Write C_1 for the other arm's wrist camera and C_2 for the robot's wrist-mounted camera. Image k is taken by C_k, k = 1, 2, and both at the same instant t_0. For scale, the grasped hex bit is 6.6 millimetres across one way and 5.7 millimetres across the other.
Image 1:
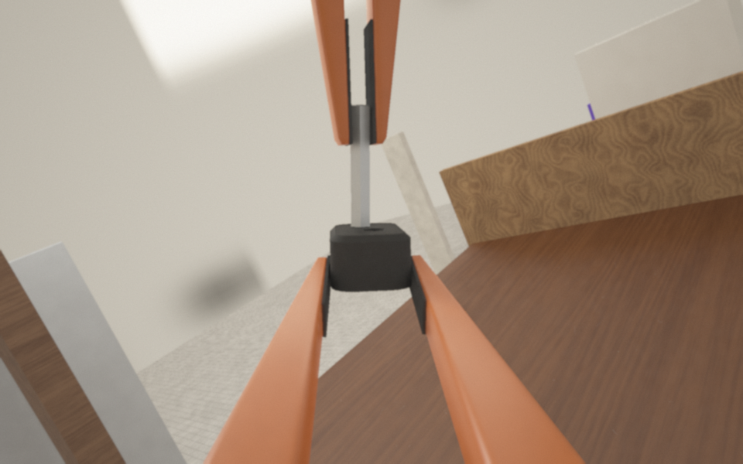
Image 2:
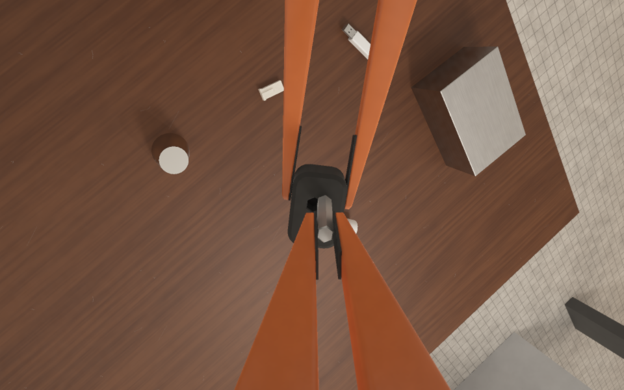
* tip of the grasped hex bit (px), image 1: [360, 227]
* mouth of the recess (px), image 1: [374, 229]
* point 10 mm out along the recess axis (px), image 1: [373, 197]
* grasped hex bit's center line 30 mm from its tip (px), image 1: [359, 126]
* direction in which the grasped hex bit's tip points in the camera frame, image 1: [0.00, 0.99, 0.13]
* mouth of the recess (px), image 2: [313, 204]
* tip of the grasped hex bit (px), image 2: [324, 201]
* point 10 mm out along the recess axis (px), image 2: [313, 212]
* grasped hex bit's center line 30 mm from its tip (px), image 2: [325, 228]
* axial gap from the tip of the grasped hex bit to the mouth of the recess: 1.1 mm
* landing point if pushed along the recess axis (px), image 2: [324, 201]
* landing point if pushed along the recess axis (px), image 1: [360, 230]

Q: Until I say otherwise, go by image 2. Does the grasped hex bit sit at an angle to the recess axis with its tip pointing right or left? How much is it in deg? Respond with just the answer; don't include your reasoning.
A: right, 1°

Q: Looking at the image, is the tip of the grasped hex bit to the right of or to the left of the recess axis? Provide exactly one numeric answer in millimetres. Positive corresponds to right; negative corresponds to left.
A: +4.6

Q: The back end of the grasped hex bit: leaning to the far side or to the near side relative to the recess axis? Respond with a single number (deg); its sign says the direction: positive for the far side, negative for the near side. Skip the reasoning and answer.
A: 0

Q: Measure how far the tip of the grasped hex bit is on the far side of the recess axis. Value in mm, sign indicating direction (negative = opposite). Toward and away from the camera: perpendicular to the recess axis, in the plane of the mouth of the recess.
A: -1.5

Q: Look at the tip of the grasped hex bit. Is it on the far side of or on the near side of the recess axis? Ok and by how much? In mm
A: near side, 1.5 mm
